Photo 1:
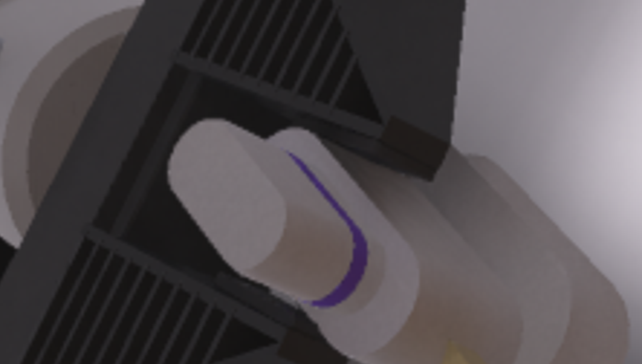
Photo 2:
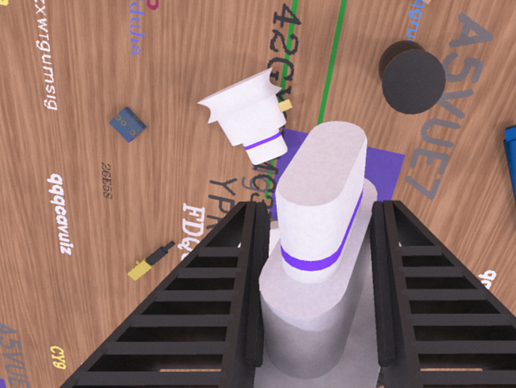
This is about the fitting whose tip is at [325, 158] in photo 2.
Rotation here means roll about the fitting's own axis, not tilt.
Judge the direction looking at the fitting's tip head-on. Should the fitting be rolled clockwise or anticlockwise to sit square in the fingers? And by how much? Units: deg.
18.5° anticlockwise
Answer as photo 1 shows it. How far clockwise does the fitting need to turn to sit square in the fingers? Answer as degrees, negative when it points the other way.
-18.5
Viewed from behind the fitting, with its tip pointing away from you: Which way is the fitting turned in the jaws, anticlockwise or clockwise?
Anticlockwise
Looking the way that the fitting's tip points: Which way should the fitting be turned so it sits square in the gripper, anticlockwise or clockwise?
Clockwise
